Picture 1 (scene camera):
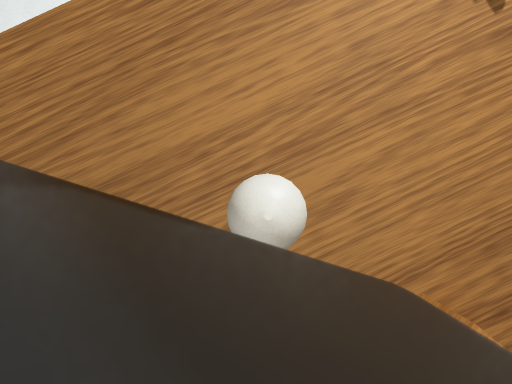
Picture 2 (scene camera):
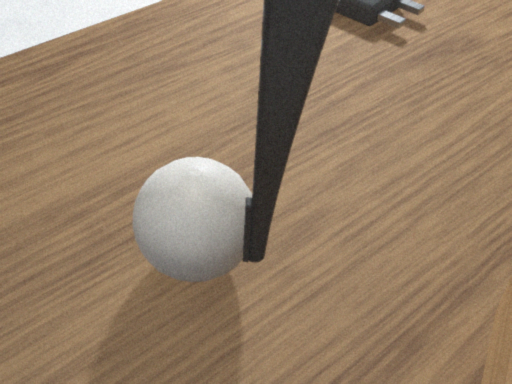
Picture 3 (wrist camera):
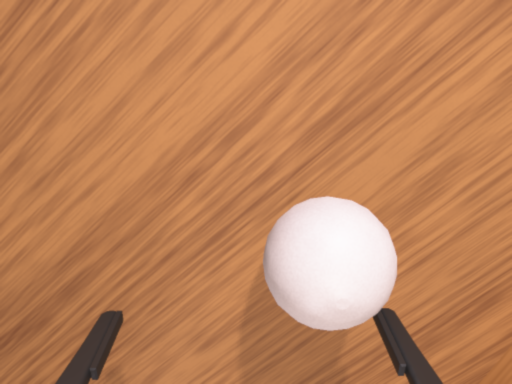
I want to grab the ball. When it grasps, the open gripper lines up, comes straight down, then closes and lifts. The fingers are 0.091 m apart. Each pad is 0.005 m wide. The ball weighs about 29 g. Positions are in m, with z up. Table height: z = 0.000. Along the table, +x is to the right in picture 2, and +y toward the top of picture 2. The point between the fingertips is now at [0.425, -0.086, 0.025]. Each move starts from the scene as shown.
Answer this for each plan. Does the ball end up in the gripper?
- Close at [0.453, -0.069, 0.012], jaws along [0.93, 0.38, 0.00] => Yes
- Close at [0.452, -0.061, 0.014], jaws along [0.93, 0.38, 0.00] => Yes
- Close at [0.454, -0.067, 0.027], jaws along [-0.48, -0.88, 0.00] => Yes
